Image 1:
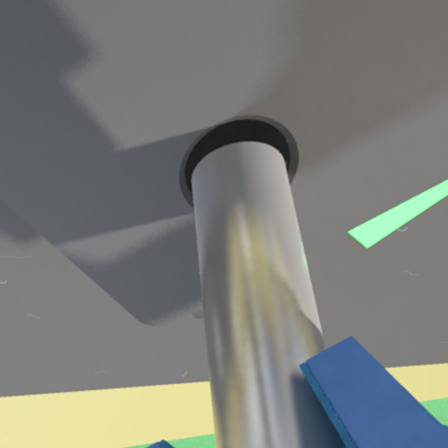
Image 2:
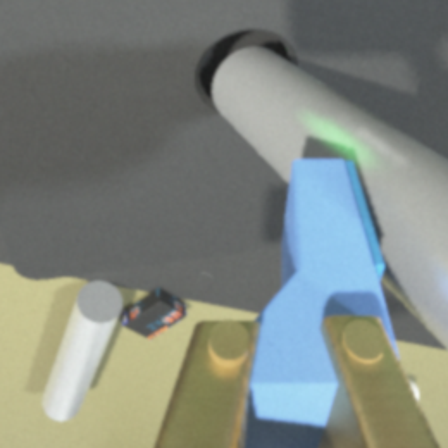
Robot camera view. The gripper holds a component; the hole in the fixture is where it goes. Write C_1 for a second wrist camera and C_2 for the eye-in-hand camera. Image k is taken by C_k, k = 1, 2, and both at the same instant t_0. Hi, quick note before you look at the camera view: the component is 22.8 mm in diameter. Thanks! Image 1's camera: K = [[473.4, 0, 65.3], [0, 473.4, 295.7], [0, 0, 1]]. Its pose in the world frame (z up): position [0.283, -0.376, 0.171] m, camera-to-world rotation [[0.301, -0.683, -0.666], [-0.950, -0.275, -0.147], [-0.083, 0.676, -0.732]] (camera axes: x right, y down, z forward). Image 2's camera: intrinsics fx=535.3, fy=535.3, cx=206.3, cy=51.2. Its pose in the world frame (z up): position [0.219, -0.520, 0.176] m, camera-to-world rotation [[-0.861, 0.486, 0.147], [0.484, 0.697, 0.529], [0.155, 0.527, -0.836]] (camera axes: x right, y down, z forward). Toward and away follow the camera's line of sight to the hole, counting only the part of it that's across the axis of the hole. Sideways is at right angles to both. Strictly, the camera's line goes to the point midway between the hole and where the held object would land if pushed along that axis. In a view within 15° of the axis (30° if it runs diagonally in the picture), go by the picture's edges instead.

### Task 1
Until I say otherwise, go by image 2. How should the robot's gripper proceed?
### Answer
Swing the component's tail end 16 degrees left and 10 degrees away from the camera, pivoting on its leading end. Then guide it straight in.
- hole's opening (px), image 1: (237, 171)
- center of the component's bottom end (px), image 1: (236, 175)
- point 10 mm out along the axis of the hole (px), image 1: (244, 190)
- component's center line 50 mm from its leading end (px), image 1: (264, 355)
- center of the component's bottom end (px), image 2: (249, 85)
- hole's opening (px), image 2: (246, 74)
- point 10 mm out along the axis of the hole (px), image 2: (254, 95)
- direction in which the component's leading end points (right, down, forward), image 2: [-0.35, -0.28, 0.90]
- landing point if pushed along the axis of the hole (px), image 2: (247, 78)
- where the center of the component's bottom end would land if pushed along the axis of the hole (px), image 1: (234, 168)
